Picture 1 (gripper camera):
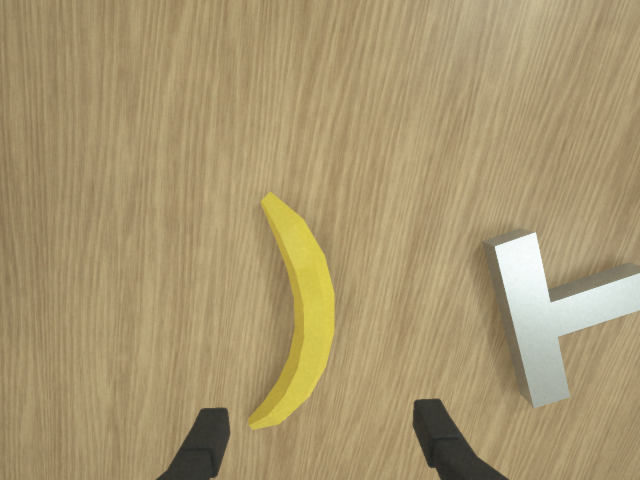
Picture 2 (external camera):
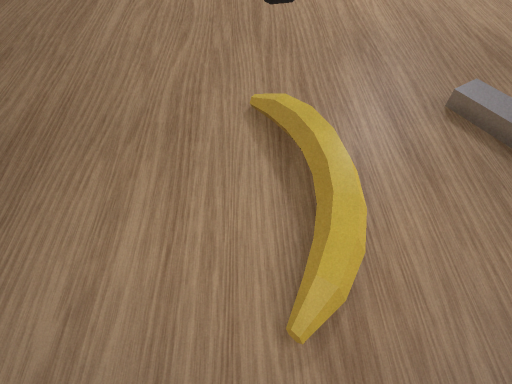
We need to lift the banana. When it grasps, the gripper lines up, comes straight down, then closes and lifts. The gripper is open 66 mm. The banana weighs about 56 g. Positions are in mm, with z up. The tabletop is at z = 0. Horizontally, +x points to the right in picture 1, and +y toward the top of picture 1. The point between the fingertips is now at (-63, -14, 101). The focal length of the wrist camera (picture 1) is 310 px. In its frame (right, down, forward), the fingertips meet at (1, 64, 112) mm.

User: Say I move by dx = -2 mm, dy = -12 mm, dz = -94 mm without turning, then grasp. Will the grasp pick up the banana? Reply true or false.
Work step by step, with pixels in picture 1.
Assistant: Open fingertips: (264, 325) and (364, 322)
Their height above the table: 7 mm
Way in: clear.
The fingers overlap it by 16 mm from their tips.
Width at the pads: 26 mm
Once gripped, the pads press on it about 5° from head-on.
Weight: about 56 g
Center of mass: (300, 327), 9 mm horizontally from the middle of where it's gripped
The pads can hold that.
Answer: true

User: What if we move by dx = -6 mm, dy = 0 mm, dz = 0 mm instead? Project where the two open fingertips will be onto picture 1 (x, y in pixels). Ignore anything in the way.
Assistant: (213, 421) and (396, 413)

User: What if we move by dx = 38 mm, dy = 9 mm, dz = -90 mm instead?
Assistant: (325, 297) and (428, 293)

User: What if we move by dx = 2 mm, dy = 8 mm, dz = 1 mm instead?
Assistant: (231, 404) and (419, 396)

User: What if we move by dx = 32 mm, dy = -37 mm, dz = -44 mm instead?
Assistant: (317, 414) and (442, 409)

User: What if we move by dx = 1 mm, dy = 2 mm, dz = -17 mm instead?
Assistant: (242, 383) and (402, 377)

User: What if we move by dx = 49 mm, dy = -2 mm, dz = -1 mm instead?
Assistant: (364, 421) and (542, 413)
